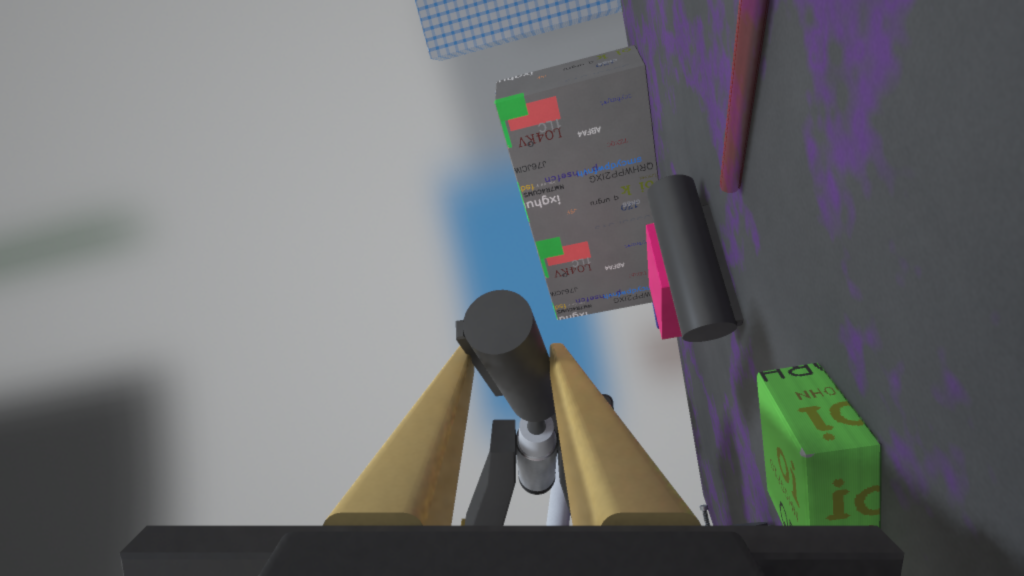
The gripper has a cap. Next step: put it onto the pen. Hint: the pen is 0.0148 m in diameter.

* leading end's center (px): (535, 396)
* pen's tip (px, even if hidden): (536, 416)
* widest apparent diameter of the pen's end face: 12 px
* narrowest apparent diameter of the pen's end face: 11 px
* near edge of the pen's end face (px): (536, 421)
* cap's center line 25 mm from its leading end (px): (521, 368)
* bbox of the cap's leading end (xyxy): [510, 371, 562, 422]
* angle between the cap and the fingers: 43°
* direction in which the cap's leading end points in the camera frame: [0.20, 0.48, 0.85]
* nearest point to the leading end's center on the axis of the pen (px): (536, 384)
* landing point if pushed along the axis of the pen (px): (536, 427)
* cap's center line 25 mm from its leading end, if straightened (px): (535, 361)

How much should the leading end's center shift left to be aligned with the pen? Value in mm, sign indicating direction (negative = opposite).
-0.2

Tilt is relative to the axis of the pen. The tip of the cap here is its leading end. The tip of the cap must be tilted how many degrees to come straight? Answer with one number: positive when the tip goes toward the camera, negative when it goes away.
+5°

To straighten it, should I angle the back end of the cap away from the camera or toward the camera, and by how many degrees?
Away from the camera, 5 degrees

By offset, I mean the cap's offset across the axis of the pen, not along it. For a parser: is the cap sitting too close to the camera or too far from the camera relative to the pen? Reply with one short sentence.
It is too close to the camera.

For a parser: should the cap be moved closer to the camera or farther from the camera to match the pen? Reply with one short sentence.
It should be moved farther from the camera.

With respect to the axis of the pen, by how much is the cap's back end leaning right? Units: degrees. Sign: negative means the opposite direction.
-9
